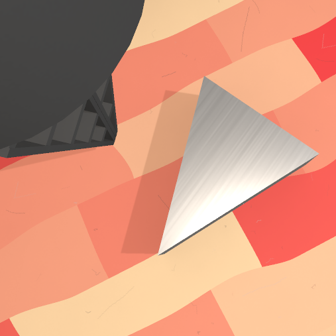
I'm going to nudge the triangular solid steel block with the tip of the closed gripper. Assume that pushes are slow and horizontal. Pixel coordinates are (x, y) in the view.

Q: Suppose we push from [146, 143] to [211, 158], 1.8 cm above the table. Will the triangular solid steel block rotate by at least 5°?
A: No.
